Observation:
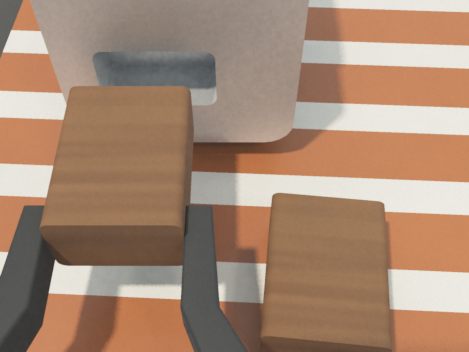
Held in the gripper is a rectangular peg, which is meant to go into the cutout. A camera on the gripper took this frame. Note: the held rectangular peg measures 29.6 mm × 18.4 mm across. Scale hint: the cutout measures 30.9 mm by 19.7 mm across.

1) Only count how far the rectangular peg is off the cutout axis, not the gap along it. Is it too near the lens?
No

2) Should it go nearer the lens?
Yes

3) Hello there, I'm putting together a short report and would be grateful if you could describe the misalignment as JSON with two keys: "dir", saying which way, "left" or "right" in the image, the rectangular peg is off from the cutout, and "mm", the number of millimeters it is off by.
{"dir": "left", "mm": 5}
